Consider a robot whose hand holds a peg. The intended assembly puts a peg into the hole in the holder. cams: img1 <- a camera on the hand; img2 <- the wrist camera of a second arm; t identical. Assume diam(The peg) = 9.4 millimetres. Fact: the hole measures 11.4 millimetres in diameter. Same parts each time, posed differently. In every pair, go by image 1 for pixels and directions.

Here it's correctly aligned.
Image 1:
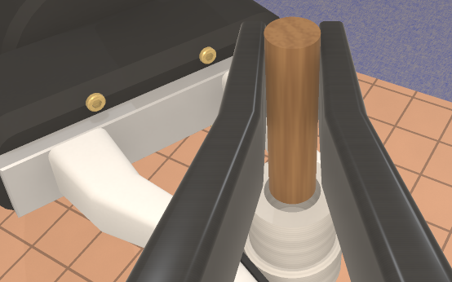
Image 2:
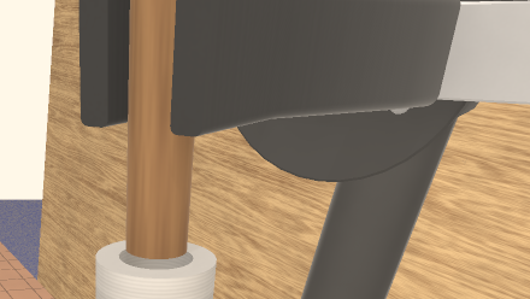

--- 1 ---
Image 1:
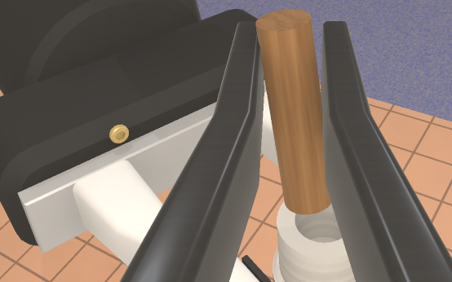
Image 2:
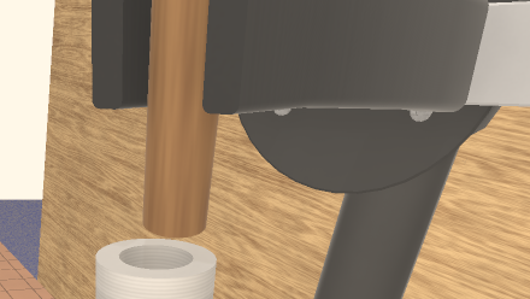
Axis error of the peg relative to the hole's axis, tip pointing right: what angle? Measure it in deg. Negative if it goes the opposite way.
+6
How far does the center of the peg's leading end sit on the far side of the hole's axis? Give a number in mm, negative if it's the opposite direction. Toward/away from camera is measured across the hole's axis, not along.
0.0
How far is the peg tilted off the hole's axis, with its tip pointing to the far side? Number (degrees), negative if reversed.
-9
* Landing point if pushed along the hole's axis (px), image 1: [309, 219]
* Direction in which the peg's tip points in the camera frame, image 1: [0.12, 0.90, 0.42]

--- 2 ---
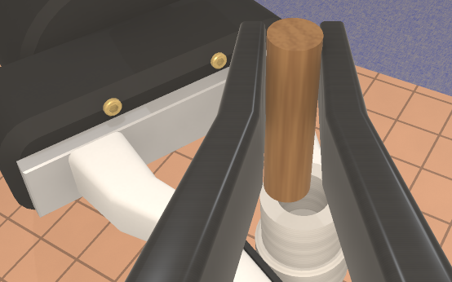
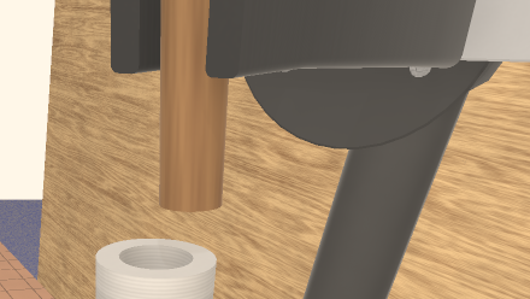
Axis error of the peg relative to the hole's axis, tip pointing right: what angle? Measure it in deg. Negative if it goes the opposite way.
-2
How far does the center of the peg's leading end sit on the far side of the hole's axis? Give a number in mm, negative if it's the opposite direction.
-3.9
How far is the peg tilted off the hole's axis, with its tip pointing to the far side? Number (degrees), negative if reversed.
0
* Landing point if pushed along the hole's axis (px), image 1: [287, 208]
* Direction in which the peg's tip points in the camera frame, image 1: [-0.04, 0.79, 0.61]

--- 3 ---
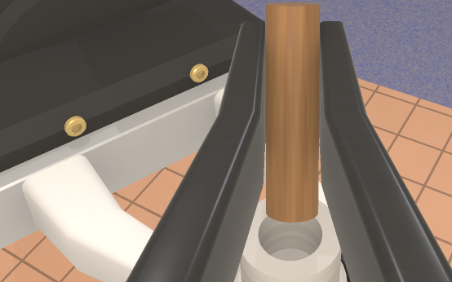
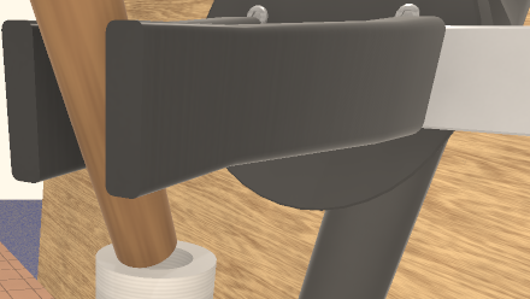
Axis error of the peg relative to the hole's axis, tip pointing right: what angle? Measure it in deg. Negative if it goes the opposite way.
0
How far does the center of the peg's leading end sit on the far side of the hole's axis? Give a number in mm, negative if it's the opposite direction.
+2.7
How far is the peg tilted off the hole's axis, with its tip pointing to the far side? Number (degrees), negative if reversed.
-28
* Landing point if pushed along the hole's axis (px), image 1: [292, 221]
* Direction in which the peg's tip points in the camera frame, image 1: [0.00, 0.99, 0.14]
